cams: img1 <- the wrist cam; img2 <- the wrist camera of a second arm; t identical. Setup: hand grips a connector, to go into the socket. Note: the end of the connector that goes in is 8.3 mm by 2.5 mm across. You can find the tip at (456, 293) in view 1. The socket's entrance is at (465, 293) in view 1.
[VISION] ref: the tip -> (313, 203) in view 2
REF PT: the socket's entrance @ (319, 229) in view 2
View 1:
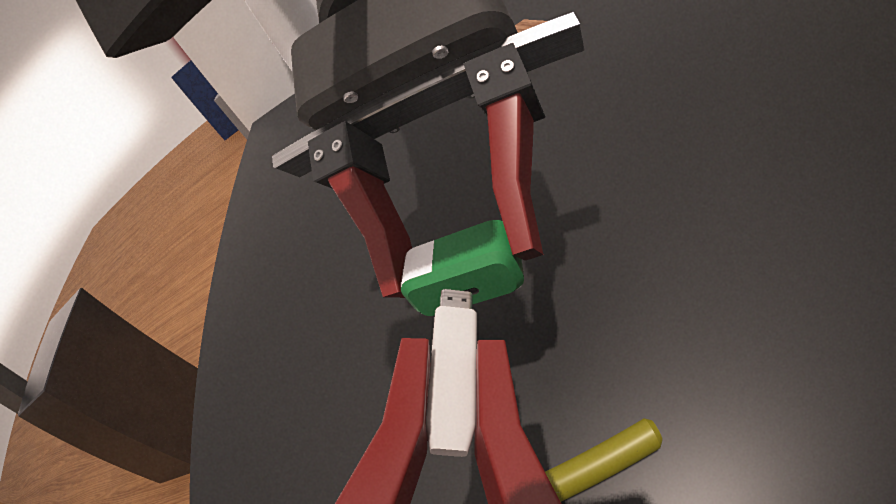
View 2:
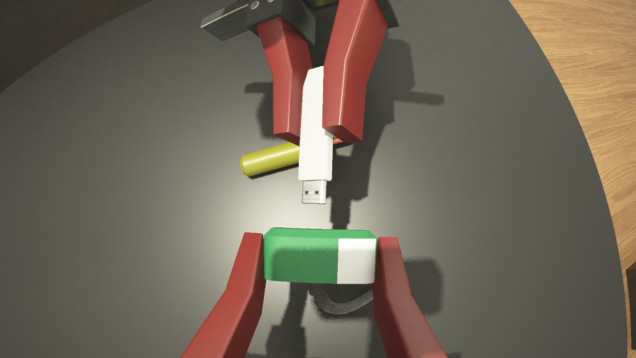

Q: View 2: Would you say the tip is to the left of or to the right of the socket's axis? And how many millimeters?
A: 2 mm left
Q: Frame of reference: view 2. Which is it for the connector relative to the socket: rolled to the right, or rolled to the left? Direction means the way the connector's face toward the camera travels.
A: left
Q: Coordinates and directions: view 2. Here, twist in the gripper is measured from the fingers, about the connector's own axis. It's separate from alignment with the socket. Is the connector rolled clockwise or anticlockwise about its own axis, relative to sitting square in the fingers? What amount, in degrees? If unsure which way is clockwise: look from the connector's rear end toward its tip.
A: 6° clockwise
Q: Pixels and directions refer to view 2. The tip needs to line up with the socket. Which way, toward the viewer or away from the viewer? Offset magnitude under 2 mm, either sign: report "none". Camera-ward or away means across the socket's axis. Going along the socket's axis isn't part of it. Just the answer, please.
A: away
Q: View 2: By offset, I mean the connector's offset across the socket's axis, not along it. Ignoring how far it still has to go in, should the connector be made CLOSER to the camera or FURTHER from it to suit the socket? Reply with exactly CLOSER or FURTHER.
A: FURTHER
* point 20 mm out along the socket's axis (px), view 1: (464, 350)
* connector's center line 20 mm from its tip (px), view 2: (316, 139)
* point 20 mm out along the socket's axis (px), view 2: (321, 169)
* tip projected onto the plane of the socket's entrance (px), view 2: (312, 229)
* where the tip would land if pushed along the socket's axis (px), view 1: (457, 271)
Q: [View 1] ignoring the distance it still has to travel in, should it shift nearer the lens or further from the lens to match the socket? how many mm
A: further from the lens, 9 mm
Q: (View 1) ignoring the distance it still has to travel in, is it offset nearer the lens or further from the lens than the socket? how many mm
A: nearer the lens, 9 mm
